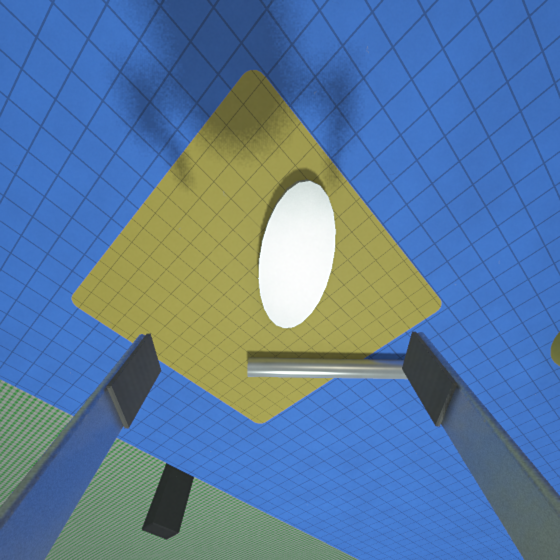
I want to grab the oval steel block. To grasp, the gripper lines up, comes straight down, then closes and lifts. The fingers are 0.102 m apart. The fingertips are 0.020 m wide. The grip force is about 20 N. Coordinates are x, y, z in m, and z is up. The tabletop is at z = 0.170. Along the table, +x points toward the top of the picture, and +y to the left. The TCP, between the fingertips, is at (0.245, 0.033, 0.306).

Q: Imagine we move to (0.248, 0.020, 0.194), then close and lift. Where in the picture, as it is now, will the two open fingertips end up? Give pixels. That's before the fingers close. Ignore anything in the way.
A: (232, 253) and (358, 252)

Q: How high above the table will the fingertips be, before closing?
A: 0.024 m

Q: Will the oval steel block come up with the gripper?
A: No
